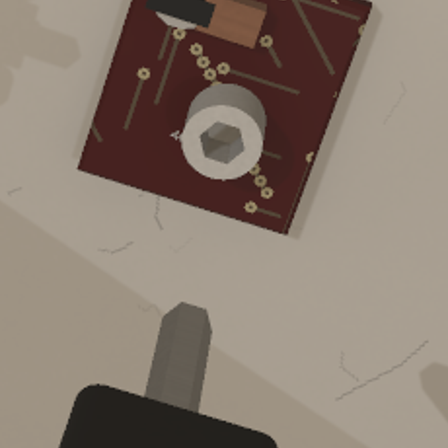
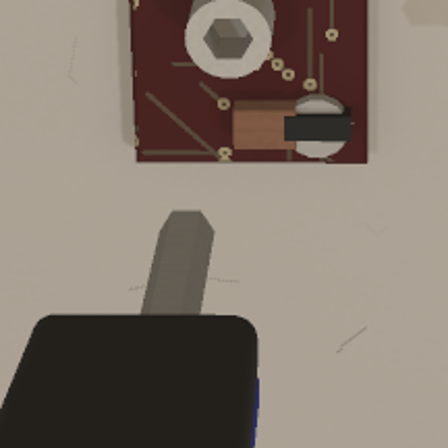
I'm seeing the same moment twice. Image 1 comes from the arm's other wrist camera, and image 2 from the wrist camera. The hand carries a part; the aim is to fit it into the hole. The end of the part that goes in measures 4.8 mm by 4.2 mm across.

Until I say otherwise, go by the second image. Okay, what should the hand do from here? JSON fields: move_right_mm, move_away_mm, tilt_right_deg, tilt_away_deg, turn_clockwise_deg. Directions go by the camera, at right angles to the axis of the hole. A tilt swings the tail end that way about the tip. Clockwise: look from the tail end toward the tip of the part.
{"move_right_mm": 0.2, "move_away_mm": 0.0, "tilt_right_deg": 0, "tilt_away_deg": 0, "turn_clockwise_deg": 0}
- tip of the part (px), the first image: (187,322)
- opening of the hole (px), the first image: (222,142)
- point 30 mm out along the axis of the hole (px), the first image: (196,267)
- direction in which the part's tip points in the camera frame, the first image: [0.01, -0.30, 0.95]
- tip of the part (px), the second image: (187,229)
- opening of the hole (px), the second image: (228,38)
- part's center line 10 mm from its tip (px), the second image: (174,293)
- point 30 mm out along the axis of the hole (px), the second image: (201,171)
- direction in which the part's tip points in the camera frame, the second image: [0.00, -0.30, 0.95]
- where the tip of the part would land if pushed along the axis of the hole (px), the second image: (226,38)
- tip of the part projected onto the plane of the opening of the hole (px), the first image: (223,143)

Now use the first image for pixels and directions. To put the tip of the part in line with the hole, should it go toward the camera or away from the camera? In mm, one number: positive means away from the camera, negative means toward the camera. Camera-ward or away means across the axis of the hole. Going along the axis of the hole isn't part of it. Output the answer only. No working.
0.0
